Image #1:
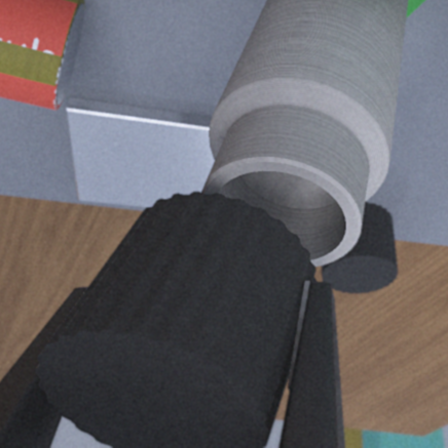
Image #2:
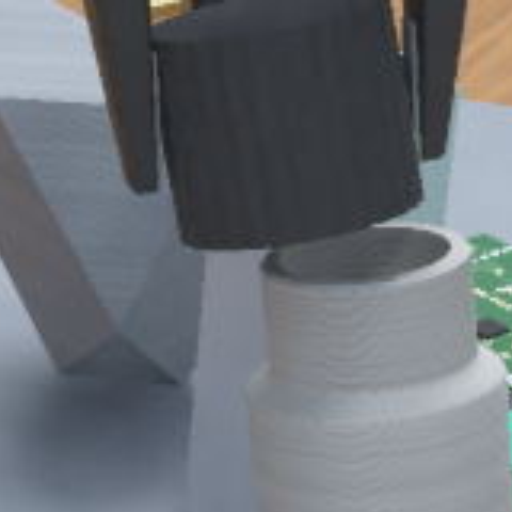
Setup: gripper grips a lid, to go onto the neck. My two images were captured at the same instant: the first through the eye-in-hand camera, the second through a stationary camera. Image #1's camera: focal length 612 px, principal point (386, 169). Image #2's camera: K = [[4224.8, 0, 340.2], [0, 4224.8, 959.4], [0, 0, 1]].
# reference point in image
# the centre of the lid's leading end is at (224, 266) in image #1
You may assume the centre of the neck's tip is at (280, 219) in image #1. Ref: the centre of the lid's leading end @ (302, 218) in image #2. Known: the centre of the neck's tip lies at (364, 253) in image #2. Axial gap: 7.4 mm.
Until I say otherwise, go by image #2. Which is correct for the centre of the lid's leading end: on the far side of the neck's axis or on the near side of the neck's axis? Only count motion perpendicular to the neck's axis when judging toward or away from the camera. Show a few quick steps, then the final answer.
Image #2: leading end at (302, 218), neck at (364, 253)
Image #1: leading end at (224, 266), neck at (280, 219)
Let g be the gap along the axis, d the offset away from image #2's camera, and s the offset to the right in image #2
s ≈ -7.9 mm
In image #2 it looks 5.3 mm out along the axis: 0.96 g + 0.3 d = 5.3
In image #1 it looks 10.2 mm out along the axis: 0.76 g - 0.65 d - 0.09 s = 10.2
Solving: g = 7.4 mm, d = -6.0 mm
=> near side

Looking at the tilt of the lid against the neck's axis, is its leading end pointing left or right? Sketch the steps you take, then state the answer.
Leading end at (302, 218)
20 mm back along its center line: (275, 69)
If it were straight, that would be at (288, 70)
The difference has a component of 13.0 px left
At about 7.59 px/mm, that's 13.0 / 7.59 = 1.7 mm
Its back end leans asin(1.7 / 20) = 5° that way, so its leading end points right
=> right

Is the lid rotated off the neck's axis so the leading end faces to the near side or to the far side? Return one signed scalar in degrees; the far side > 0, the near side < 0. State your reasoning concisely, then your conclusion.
If it were straight, the lid would be seen about 73° from end-on
It's seen about 79° from end-on
Its back end leans 79 - 73 = 6° to the far side, so its leading end points to the near side
=> -6

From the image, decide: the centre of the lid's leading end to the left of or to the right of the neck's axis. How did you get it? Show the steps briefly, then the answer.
Leading end at (302, 218), neck at (364, 253)
Gap along the axis ≈ 7.4 mm
Pushed straight on, it lands at (307, 271)
Its miss has a component of 58.8 px left
Scale that way ≈ 7.4 px/mm
Offset = 58.8 / 7.4 = 7.9 mm
=> left
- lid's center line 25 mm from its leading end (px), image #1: (161, 391)
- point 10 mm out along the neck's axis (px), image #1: (267, 264)
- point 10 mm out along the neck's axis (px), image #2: (358, 181)
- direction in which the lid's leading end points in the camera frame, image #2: [0.17, 0.92, 0.36]
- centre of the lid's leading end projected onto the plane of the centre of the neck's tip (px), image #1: (235, 234)
